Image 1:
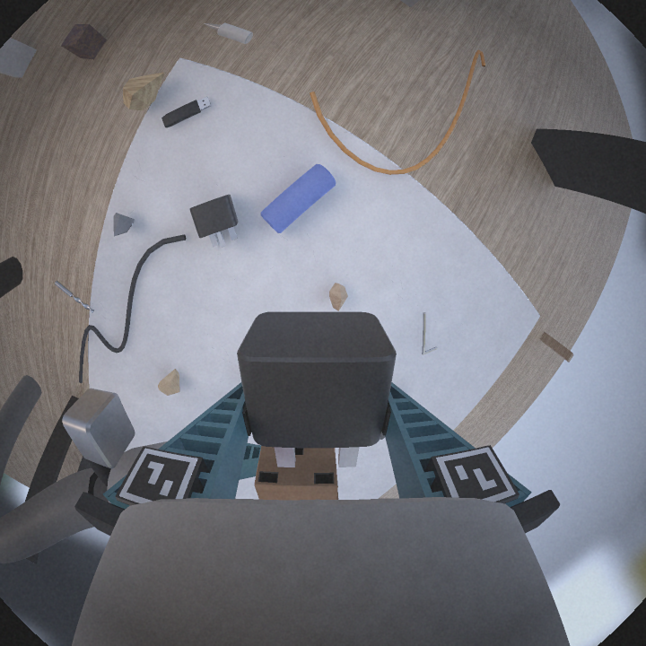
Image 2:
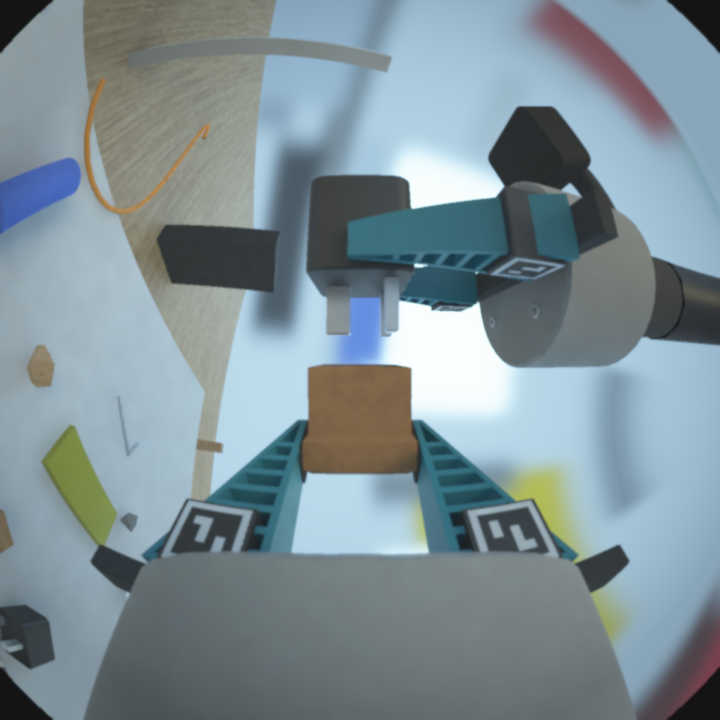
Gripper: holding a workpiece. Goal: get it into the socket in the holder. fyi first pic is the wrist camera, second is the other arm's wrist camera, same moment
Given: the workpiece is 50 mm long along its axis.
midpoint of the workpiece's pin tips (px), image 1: (316, 445)
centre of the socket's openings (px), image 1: (297, 459)
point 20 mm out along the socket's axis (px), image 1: (294, 427)
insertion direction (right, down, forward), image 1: [-0.01, 0.92, 0.39]
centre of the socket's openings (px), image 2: (360, 365)
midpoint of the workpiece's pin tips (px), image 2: (360, 335)
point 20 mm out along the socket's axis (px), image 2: (360, 301)
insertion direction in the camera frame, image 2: [0.00, 1.00, 0.01]
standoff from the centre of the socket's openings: 10.0 mm
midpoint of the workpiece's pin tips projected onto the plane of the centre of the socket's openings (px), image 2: (360, 364)
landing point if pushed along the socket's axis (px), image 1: (316, 460)
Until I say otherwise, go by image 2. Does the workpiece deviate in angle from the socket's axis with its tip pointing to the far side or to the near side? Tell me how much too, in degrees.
0°
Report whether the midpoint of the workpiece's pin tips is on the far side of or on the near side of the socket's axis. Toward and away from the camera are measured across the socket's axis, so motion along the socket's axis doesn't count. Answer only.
far side
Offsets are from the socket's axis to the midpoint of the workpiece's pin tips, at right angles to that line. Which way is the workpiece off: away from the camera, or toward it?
away
